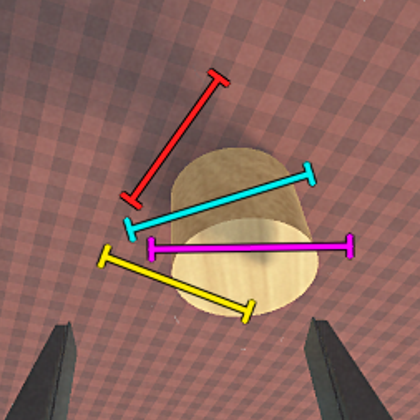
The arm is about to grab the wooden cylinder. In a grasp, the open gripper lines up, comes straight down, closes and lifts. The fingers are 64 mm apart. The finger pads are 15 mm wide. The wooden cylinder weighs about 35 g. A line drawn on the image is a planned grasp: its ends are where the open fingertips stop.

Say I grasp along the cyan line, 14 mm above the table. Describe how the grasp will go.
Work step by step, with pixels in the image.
Open fingertips: [129, 229] and [309, 173]
Way in: clear.
The fingers overlap it by 22 mm from their tips.
Width at the pads: 44 mm
Once gripped, the pads press on it about 15° from head-on.
Weight: about 35 g
Center of mass: [237, 231], 12 mm horizontally from the middle of where it's gripped
The pads can hold that.
Answer: It's held firmly, and lifts cleanly.
